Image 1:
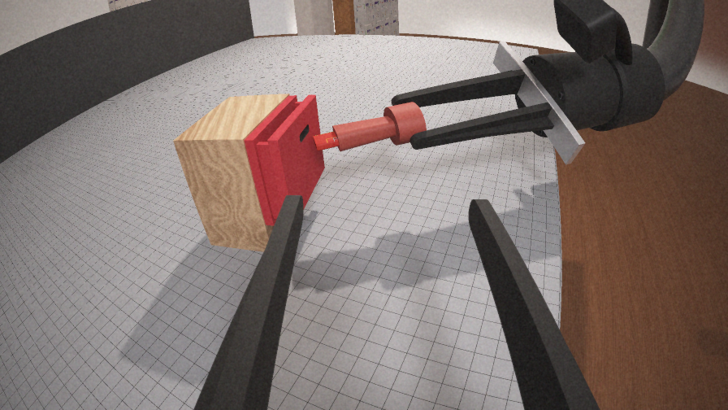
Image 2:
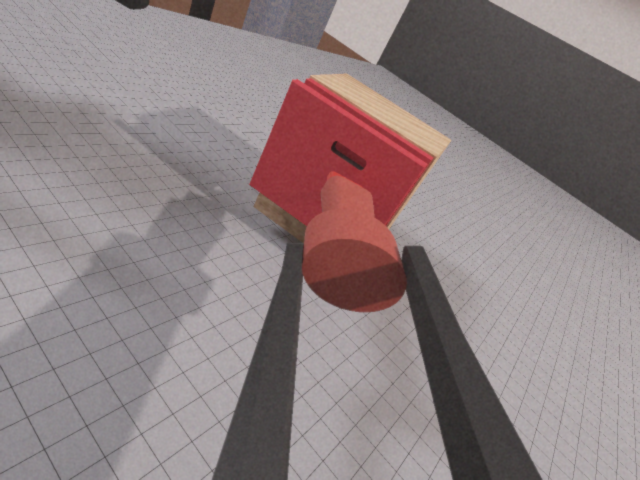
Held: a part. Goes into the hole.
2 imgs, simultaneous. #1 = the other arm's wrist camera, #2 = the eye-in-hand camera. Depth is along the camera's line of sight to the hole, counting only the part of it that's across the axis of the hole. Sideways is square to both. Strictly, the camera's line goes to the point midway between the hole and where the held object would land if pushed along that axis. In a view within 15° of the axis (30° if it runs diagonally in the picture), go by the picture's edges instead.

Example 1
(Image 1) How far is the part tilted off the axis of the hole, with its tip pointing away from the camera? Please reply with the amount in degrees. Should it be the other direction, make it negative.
-21

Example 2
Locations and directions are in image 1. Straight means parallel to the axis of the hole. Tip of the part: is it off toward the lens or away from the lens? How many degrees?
Toward the lens, 21°

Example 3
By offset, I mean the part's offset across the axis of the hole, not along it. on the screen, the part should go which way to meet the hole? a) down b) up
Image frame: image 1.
b

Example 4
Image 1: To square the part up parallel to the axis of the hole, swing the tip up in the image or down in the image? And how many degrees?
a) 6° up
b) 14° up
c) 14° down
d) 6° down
b

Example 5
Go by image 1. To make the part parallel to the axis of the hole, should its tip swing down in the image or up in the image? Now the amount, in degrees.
up, 14°

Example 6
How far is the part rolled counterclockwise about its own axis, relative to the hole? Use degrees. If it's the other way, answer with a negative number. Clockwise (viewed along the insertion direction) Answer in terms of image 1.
-3

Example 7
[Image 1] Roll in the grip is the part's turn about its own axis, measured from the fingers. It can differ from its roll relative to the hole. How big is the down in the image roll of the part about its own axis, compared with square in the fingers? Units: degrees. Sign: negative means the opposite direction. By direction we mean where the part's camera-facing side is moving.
-28

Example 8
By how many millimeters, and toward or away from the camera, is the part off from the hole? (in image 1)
8.5 mm away from the camera.

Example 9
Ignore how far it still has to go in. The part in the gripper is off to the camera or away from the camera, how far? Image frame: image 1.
Away from the camera, 8.5 mm.
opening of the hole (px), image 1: (304, 133)
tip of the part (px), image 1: (315, 143)
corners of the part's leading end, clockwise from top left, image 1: (312, 135), (316, 144), (317, 151), (314, 142)
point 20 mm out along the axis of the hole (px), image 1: (339, 133)
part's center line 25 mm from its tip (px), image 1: (356, 133)
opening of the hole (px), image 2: (348, 155)
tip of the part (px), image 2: (345, 183)
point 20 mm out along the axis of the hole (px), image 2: (328, 166)
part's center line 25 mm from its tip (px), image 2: (348, 211)
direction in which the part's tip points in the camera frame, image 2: [0.01, -0.53, 0.85]
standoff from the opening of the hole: 3.6 mm
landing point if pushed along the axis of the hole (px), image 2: (348, 180)
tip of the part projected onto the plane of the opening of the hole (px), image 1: (309, 143)
